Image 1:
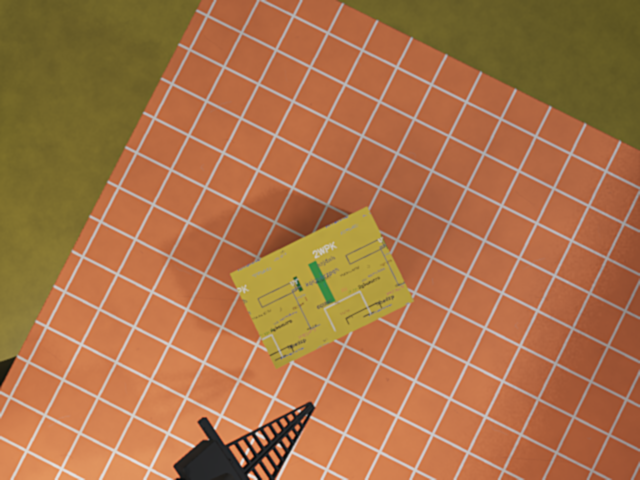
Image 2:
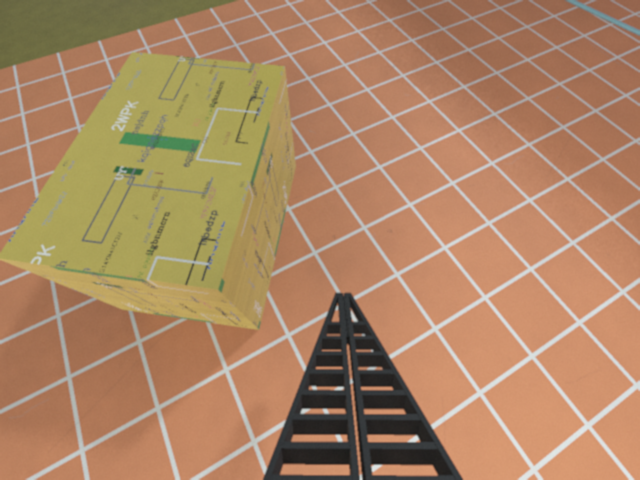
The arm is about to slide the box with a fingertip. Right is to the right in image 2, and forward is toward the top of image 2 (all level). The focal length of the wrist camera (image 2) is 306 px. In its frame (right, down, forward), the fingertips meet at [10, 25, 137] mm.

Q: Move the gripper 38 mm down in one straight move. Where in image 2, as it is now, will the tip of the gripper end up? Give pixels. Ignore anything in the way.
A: [338, 315]

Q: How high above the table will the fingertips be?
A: 25 mm

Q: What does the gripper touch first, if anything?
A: Nothing

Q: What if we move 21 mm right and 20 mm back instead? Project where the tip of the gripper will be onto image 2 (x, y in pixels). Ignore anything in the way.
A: [394, 343]

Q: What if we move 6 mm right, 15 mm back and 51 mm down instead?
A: [348, 346]

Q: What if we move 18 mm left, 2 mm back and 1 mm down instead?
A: [302, 301]

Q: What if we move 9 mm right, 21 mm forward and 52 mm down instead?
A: [349, 286]
